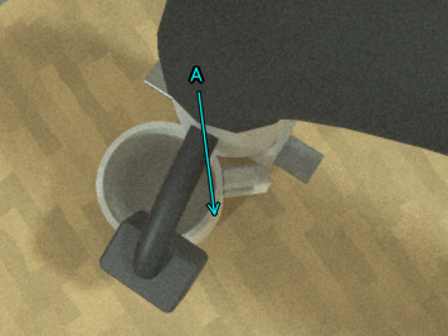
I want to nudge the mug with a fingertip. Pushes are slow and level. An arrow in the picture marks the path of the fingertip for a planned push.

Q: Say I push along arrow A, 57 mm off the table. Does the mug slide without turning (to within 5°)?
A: No
